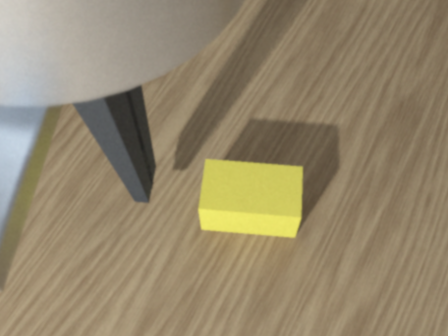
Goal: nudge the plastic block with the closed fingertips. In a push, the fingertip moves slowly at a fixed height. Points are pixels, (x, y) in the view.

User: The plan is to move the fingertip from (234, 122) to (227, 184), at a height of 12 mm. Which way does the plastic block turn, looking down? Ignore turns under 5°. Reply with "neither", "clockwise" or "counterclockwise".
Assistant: counterclockwise
